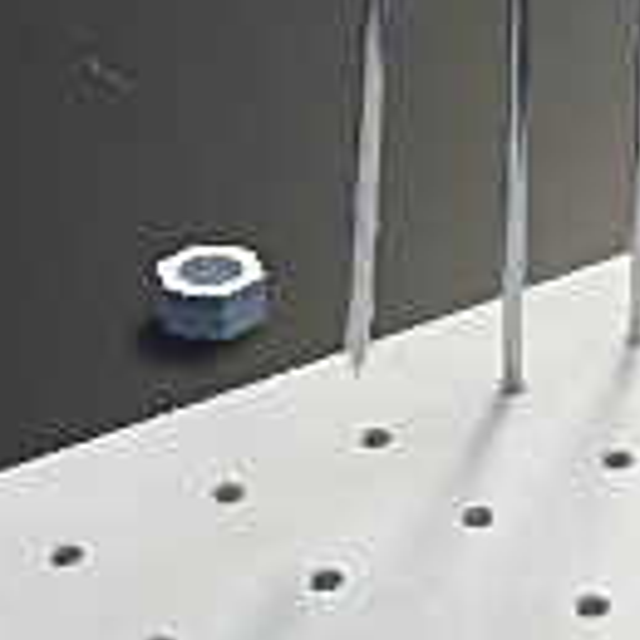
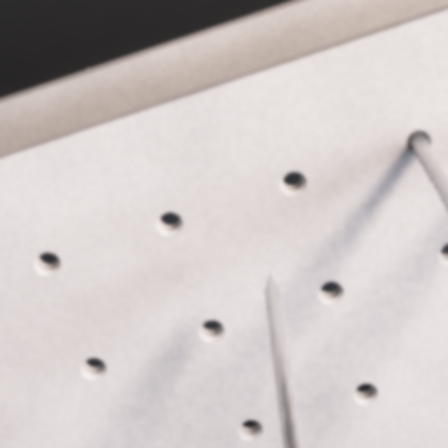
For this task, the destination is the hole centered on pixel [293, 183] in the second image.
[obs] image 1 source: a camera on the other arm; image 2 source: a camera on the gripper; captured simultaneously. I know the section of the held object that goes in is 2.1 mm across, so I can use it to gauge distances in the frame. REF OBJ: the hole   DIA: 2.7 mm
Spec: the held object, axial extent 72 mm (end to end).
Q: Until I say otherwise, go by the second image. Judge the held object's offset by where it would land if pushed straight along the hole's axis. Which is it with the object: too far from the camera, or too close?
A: Too far from the camera, 6 mm.
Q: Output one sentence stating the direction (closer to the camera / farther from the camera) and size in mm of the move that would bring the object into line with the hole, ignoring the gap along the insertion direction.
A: Move it 6 mm closer to the camera.
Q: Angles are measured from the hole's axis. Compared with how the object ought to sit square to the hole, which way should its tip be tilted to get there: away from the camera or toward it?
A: Away from the camera
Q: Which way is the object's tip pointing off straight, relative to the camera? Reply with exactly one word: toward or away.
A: toward
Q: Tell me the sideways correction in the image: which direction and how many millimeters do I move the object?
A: Right, 5 mm
